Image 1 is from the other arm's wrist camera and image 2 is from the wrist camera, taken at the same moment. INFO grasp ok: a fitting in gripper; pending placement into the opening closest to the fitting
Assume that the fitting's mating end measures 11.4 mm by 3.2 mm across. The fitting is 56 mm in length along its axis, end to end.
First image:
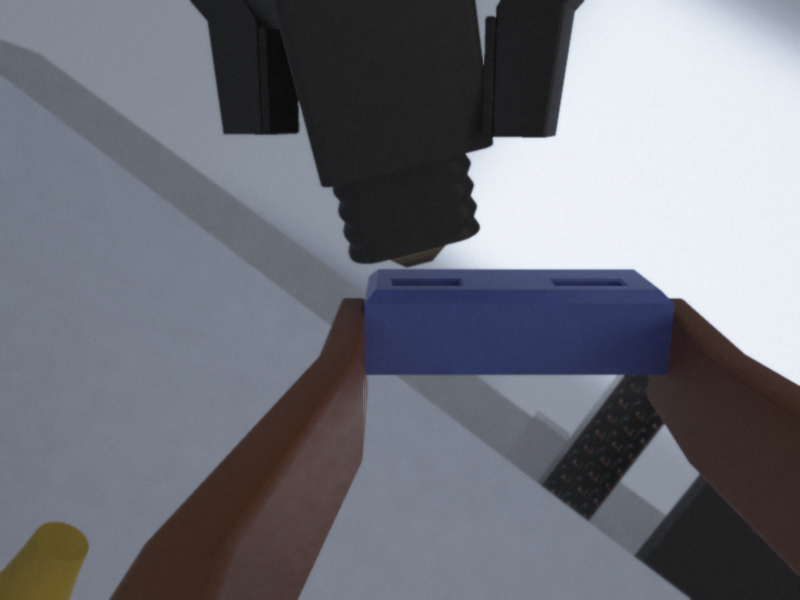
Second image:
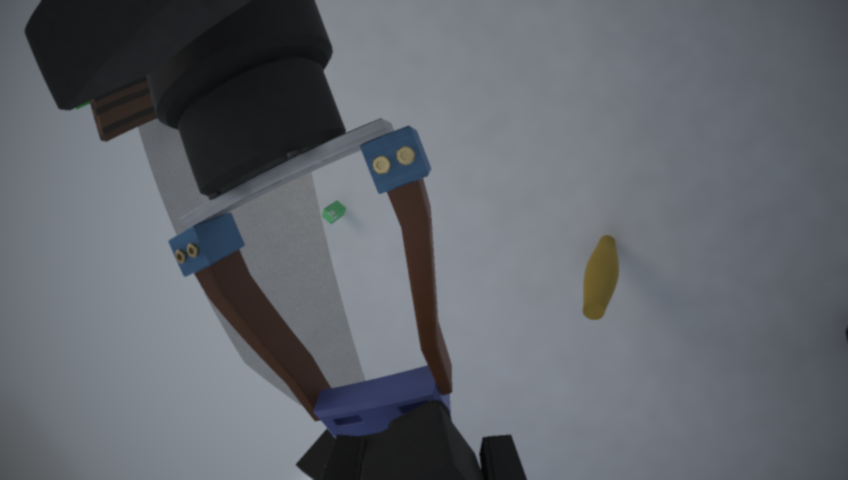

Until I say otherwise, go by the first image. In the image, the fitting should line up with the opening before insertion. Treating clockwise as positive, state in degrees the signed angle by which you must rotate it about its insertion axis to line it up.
+9°

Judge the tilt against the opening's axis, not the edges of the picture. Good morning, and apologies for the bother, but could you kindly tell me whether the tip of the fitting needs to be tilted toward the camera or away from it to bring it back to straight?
Toward

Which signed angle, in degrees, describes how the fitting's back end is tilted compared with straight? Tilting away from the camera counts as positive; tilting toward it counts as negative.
-16°

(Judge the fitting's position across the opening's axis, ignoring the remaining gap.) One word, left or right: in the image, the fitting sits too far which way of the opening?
left

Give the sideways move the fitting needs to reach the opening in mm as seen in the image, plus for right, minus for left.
+1 mm

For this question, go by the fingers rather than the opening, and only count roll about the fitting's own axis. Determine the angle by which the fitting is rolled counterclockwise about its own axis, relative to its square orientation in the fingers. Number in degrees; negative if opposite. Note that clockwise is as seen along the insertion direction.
31

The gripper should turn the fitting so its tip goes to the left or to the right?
So the tip goes to the left.

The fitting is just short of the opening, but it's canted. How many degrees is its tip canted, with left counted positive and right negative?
-10°

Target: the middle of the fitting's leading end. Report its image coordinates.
(418, 262)

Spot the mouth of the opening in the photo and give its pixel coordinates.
(426, 282)

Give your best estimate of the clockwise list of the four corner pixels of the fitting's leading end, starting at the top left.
(405, 264), (430, 258), (432, 261), (406, 267)

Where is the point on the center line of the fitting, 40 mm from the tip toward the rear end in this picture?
(376, 50)

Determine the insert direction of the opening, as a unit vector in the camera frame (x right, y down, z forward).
[0.00, 0.96, 0.27]

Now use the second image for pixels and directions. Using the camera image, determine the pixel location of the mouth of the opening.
(414, 408)

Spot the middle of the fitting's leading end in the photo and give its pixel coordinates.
(418, 414)

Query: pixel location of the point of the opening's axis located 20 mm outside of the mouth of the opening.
(412, 446)

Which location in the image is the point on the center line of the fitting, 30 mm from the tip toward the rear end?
(422, 459)

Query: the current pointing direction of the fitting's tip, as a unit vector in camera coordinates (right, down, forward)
[-0.07, -0.04, 1.00]

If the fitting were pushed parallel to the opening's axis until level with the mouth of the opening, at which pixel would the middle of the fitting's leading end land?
(418, 408)

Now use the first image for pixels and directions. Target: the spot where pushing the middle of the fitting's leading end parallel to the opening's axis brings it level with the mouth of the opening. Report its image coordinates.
(418, 281)

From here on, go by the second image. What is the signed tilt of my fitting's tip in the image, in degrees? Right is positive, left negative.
-4°
